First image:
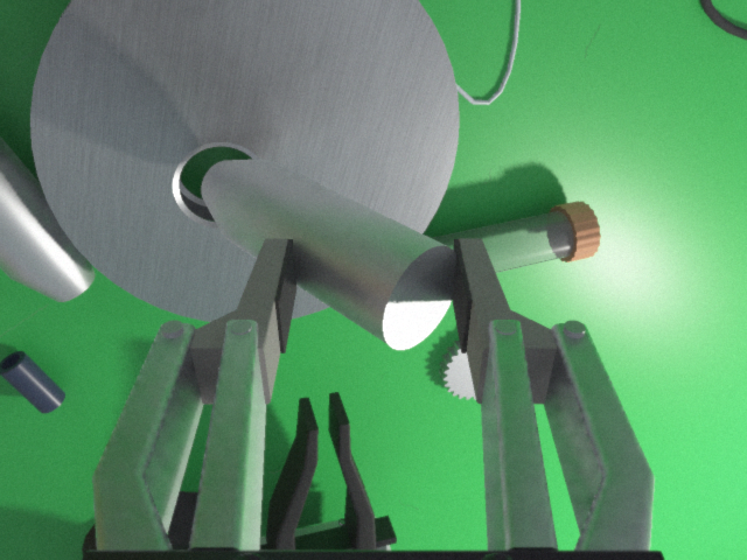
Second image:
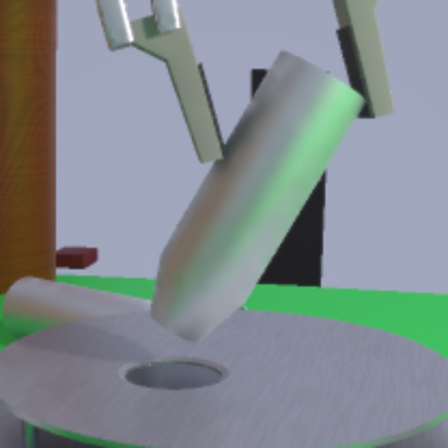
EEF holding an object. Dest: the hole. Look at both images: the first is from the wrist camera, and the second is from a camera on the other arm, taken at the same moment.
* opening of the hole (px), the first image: (222, 187)
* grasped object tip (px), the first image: (224, 185)
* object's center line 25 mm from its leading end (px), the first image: (268, 210)
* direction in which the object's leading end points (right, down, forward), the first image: [-0.71, -0.41, 0.56]
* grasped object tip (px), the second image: (174, 326)
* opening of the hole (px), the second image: (173, 371)
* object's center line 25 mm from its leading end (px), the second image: (214, 259)
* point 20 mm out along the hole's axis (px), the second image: (174, 309)
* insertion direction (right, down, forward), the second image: [-0.03, 0.97, 0.24]
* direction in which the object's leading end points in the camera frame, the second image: [-0.51, 0.84, 0.18]
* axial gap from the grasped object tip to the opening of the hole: 13 mm
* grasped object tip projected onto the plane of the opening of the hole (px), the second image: (173, 365)
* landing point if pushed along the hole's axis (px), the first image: (220, 170)
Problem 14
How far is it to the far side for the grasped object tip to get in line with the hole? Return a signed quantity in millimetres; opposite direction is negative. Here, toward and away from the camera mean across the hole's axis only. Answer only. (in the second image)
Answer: -7
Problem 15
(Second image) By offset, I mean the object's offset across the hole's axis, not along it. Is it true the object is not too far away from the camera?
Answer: No
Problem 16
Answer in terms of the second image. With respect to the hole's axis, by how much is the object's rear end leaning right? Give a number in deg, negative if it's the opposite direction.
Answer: +29
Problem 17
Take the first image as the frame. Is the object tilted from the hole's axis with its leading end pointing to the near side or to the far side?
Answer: near side
